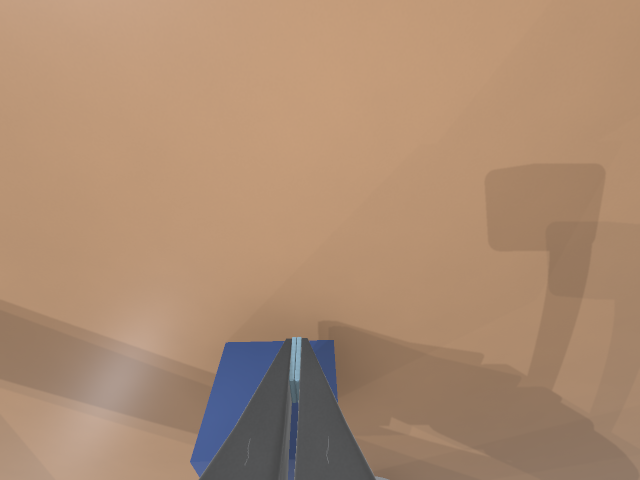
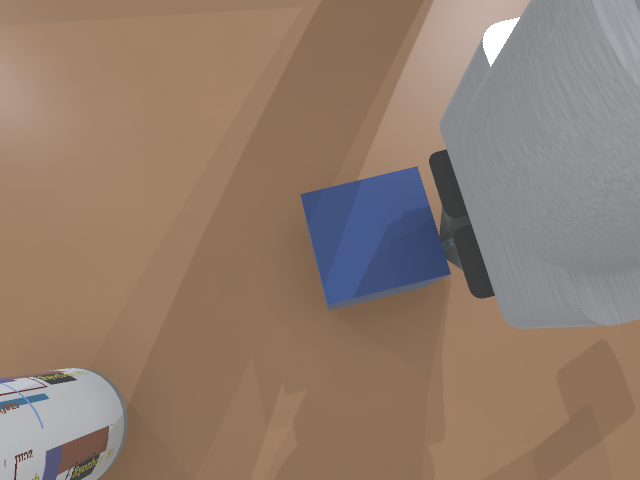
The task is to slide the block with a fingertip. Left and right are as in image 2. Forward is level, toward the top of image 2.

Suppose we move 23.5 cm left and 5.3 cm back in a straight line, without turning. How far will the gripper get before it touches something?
About 0.4 cm
